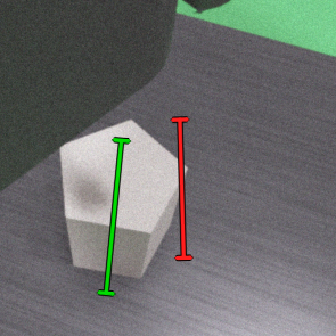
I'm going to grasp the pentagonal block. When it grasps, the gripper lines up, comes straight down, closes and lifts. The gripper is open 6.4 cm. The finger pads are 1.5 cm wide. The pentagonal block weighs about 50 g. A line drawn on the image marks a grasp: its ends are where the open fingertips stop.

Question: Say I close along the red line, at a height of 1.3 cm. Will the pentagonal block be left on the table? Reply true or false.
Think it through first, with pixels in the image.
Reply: Open fingertips: [183, 257] and [179, 119]
Way in: clear.
The fingers overlap it by 3.2 cm from their tips.
They only catch its edge, so the first finger pushes it aside.
Answer: true
